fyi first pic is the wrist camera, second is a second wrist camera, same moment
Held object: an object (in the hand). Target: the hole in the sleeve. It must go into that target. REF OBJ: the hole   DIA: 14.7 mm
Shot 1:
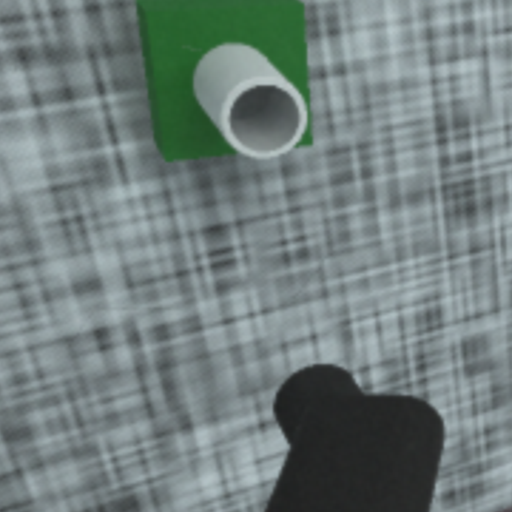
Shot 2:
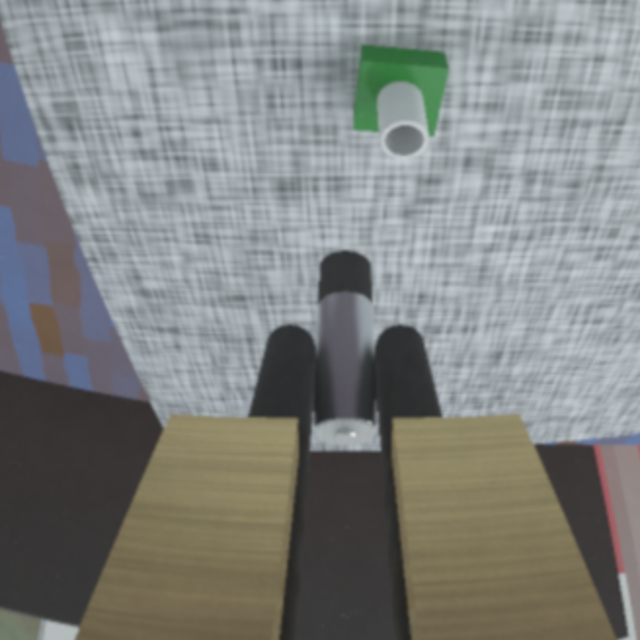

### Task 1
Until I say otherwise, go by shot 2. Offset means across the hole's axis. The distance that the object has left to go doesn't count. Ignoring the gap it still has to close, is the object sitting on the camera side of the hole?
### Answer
Yes
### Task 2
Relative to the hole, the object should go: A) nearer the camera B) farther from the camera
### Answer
B
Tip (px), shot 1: (315, 399)
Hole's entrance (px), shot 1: (265, 118)
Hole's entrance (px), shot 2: (404, 140)
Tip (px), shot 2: (345, 266)
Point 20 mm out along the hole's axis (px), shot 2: (408, 176)
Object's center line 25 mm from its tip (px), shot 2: (345, 342)
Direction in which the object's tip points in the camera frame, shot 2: [0.00, -0.67, 0.74]
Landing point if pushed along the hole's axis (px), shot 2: (345, 107)
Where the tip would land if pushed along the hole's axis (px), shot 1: (212, 227)
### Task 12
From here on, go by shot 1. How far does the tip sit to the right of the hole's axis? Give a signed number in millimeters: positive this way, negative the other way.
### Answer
-15
